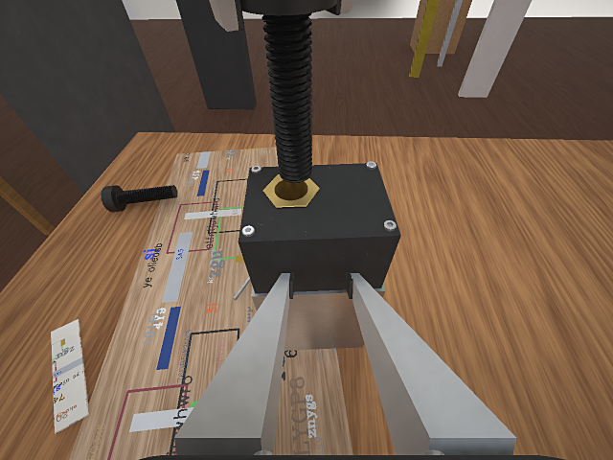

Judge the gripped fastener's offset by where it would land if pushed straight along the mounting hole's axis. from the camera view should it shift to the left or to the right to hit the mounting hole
to the left

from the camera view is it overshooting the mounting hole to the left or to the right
to the right

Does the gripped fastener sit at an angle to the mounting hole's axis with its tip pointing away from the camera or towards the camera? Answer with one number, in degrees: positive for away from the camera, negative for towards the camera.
0

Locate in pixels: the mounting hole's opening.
(291, 188)

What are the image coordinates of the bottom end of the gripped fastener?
(295, 173)

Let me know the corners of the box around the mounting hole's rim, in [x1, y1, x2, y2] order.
[274, 178, 308, 200]

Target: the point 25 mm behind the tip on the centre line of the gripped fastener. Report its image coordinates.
(293, 134)

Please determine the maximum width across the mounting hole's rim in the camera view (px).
34

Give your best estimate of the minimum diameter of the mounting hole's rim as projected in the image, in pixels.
22

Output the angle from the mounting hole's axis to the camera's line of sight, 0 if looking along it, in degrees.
49

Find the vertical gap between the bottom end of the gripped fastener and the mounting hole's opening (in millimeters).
12.0

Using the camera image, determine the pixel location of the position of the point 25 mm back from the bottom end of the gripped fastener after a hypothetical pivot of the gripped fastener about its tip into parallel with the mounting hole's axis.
(293, 134)

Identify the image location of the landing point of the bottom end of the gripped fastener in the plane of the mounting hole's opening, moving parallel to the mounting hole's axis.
(296, 188)
